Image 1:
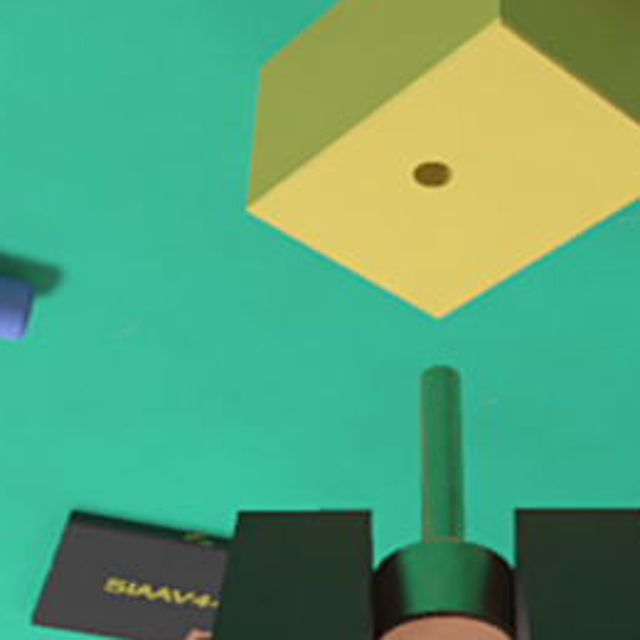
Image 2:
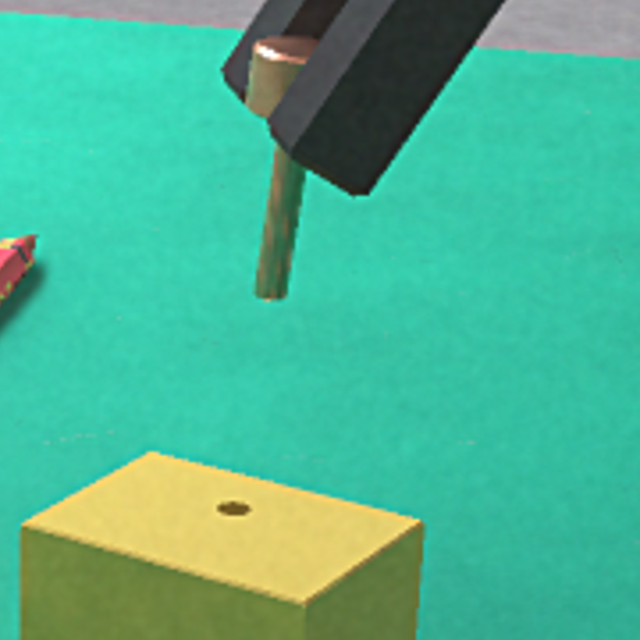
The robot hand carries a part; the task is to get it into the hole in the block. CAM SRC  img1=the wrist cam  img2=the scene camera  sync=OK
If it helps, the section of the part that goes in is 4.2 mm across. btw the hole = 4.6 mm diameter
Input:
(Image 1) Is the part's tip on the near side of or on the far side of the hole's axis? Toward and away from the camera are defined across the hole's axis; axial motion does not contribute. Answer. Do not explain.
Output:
near side
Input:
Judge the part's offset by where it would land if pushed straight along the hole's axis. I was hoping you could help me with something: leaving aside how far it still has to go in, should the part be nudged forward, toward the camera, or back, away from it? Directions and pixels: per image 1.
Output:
back
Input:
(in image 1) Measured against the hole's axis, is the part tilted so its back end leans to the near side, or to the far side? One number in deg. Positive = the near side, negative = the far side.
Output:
+6
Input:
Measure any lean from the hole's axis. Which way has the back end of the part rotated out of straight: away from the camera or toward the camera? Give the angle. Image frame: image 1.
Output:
Toward the camera, 6°
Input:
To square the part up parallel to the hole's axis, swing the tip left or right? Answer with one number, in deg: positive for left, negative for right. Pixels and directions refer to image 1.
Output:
-1
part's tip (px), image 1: x=440, y=376
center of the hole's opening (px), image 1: x=432, y=174
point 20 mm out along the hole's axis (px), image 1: x=429, y=317
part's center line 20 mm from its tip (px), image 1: x=443, y=542
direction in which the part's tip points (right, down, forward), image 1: [0.00, -0.79, 0.61]
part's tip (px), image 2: x=269, y=296
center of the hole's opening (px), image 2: x=234, y=508
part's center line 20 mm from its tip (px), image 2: x=293, y=142
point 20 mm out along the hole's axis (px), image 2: x=240, y=365
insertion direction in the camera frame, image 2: [0.03, 0.92, 0.40]
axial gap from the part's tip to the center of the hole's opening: 30 mm
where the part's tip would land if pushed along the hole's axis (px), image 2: x=259, y=511
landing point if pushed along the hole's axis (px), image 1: x=443, y=156
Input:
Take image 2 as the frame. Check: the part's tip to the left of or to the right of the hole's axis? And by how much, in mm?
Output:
3 mm right
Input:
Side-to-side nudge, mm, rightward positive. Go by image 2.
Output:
-3 mm
